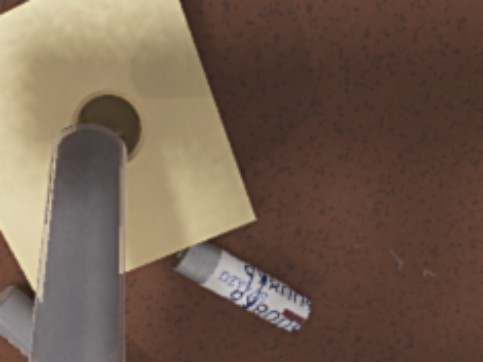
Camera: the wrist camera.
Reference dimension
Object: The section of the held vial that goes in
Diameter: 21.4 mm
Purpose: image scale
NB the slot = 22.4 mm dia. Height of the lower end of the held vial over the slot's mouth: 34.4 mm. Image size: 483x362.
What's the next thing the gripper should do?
Swing the held vial's rear end 32 degrees toward the top of the picture, pivoting on its tip. Move the held vial 5 mm to the right. Then guide it straight in.
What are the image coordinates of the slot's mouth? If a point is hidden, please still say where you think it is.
[108, 129]
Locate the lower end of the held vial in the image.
[89, 150]
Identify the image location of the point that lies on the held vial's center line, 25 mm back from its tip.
[85, 217]
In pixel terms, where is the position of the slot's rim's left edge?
[75, 129]
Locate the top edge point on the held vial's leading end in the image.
[87, 123]
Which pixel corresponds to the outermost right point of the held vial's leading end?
[122, 150]
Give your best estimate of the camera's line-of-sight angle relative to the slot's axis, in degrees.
9
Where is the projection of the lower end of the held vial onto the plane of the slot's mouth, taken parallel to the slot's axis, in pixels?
[94, 130]
